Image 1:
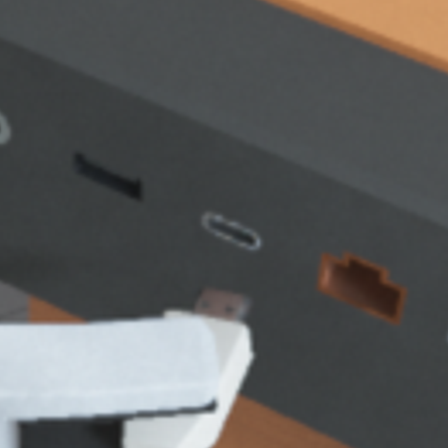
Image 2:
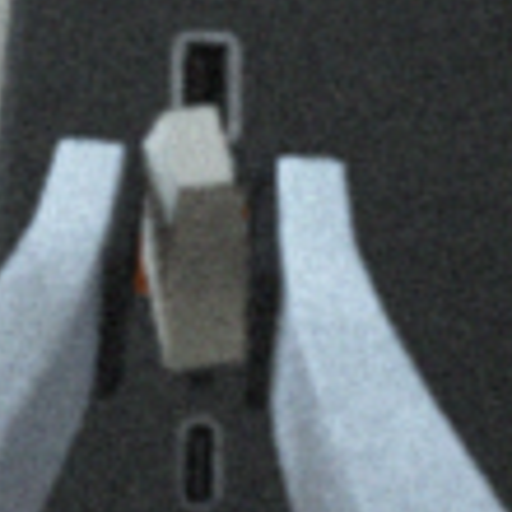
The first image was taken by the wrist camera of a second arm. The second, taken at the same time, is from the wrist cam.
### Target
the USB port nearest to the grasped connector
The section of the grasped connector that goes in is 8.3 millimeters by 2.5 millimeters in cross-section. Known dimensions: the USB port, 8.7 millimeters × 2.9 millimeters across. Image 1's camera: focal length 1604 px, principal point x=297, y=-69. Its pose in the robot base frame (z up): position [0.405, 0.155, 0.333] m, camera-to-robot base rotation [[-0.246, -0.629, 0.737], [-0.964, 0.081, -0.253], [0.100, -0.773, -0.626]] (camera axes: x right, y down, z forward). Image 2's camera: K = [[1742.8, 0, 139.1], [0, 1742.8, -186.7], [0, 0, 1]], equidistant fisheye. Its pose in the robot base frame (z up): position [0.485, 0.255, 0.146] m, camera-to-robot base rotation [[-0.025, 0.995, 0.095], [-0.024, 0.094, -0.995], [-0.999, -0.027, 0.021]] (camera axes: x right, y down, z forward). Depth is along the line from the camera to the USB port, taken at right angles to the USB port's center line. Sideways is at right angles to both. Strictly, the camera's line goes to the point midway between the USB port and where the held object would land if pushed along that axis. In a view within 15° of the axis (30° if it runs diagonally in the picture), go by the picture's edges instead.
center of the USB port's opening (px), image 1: x=231, y=231
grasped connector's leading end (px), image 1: x=226, y=296
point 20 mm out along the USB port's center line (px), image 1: x=167, y=324
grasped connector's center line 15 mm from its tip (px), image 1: x=189, y=375
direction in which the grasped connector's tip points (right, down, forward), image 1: [0.31, -0.56, 0.77]
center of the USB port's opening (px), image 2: x=199, y=463
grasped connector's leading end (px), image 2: x=193, y=355
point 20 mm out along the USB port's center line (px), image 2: x=207, y=370
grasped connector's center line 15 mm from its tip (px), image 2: x=195, y=254
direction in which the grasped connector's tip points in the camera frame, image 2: [0.01, 0.79, 0.61]
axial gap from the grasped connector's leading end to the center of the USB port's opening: 12.1 mm
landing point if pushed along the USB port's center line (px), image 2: x=189, y=412
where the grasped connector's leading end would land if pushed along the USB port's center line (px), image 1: x=263, y=240
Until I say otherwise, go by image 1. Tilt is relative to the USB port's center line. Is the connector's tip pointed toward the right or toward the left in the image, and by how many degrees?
Toward the left, 6.7°
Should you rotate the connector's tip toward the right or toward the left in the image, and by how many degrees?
Toward the right, 6.7°
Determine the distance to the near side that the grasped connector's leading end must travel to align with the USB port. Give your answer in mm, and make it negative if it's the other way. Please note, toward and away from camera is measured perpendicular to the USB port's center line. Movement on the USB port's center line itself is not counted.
-2.6
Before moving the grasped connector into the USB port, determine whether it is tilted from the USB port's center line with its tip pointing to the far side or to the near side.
far side
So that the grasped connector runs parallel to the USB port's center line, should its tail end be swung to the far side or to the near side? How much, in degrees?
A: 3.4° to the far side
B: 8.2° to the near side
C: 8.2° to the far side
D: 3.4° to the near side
A
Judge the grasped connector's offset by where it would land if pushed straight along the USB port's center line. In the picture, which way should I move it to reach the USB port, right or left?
left
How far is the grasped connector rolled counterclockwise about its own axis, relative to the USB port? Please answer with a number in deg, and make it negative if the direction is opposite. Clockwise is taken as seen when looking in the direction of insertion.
10.9
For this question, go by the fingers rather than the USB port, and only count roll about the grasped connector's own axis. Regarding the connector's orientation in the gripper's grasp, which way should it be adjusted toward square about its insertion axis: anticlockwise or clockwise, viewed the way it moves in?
Clockwise
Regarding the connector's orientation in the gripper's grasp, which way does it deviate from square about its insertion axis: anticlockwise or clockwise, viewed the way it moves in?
Anticlockwise
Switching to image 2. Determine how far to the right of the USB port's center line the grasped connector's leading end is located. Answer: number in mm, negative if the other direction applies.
-1.3
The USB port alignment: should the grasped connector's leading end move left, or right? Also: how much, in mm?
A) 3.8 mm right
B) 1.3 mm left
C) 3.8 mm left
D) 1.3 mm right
D
